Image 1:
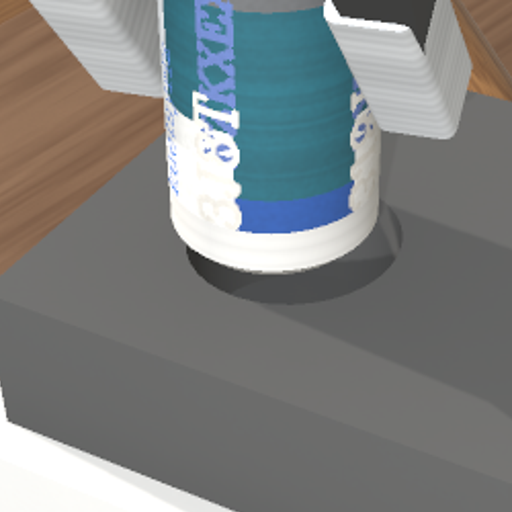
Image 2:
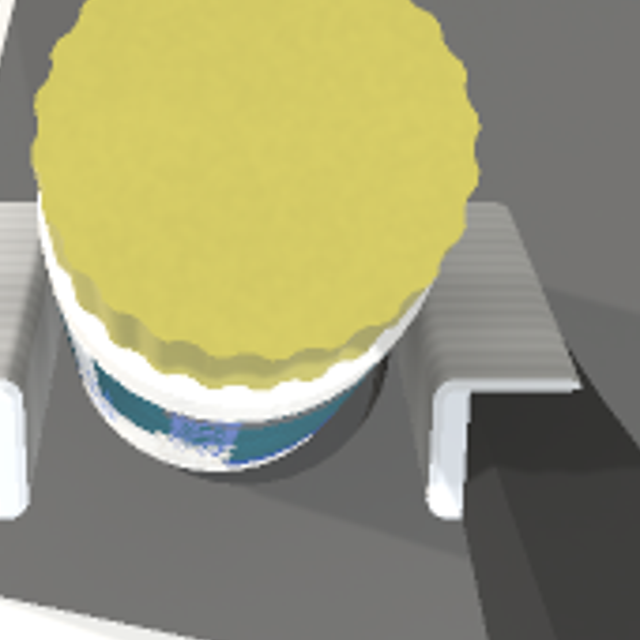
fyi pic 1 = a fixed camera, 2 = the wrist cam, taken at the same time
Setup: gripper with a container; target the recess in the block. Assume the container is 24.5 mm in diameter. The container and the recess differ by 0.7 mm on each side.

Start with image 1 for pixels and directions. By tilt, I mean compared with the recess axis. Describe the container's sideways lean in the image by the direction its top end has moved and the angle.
Right, 2°
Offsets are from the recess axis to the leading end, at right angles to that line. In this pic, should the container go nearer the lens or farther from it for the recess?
Nearer
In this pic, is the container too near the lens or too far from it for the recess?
Too far
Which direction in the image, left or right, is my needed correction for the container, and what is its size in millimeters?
Right, 2.2 mm
